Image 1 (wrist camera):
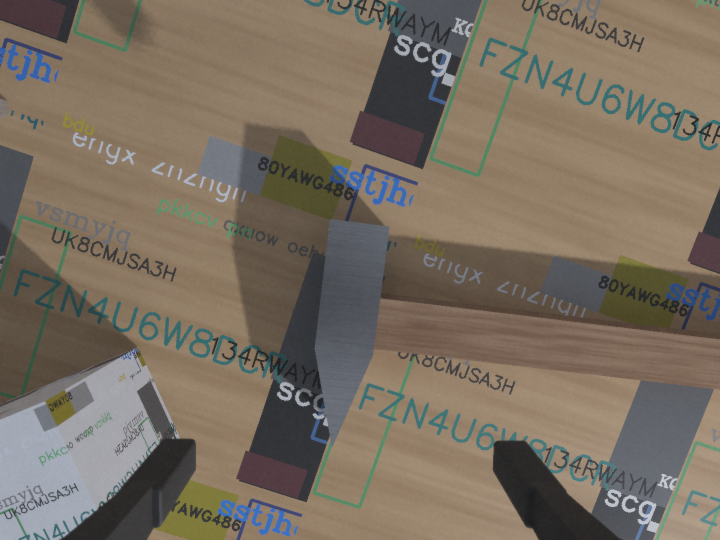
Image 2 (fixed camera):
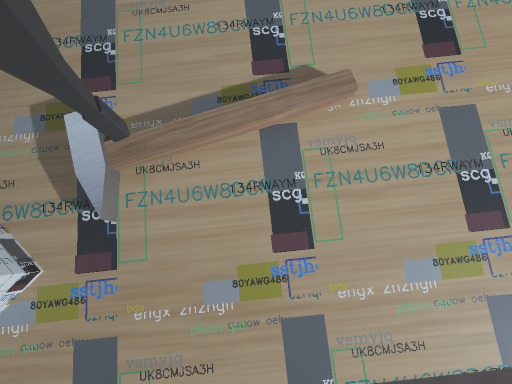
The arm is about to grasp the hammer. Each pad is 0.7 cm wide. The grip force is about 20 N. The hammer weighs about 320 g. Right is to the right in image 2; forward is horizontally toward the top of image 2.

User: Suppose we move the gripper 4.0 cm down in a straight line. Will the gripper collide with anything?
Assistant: No.
